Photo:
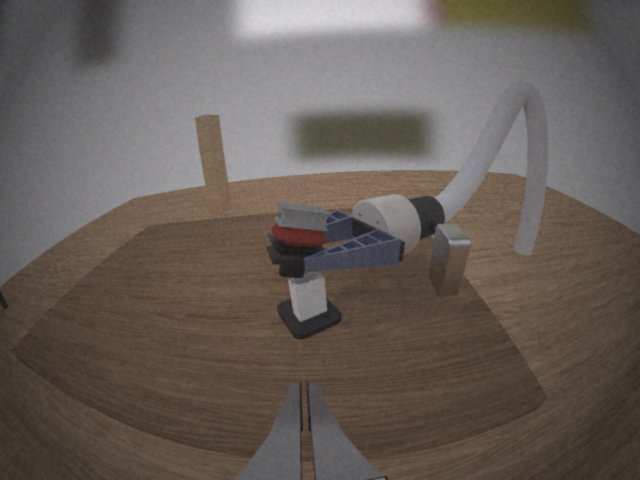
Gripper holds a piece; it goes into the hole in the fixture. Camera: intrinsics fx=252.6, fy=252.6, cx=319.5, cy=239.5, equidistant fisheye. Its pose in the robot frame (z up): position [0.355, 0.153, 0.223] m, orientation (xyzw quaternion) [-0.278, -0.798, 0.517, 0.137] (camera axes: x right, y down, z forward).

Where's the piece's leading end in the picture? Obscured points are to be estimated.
[291, 275]

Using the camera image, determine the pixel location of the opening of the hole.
[306, 278]

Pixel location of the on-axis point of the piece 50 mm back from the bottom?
[298, 233]

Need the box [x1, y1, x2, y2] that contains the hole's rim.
[293, 272, 318, 283]

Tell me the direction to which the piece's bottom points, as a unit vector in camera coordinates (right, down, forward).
[-0.20, 0.94, 0.28]

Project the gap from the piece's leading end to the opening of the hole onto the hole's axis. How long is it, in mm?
7.0 mm

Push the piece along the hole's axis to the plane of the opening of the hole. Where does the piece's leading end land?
[291, 280]

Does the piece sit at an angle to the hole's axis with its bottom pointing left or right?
Left

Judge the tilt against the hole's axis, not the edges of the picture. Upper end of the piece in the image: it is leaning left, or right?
right

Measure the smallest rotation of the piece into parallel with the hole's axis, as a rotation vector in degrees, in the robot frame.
[2, 18, 0]

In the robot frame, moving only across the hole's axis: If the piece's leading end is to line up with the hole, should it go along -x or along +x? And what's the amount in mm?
-x, 15.3 mm

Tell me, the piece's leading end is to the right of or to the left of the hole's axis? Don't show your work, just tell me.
Left

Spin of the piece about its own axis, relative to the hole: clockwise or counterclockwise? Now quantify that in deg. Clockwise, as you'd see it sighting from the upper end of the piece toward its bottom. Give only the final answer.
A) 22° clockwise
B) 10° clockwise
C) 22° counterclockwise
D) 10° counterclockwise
B

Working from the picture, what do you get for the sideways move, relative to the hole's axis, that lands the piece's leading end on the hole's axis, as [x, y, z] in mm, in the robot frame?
[-15.3, 6.4, 0.0]

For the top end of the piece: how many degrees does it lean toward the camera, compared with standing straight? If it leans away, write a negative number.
-7°

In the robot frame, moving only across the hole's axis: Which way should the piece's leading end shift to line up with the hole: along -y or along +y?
+y

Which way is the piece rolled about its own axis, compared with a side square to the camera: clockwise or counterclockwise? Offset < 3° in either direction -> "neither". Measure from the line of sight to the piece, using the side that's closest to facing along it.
Counterclockwise

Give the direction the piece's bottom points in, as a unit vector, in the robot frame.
[0.30, -0.03, -0.95]

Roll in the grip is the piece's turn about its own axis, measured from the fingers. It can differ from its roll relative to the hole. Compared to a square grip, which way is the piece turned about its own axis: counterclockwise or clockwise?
Clockwise
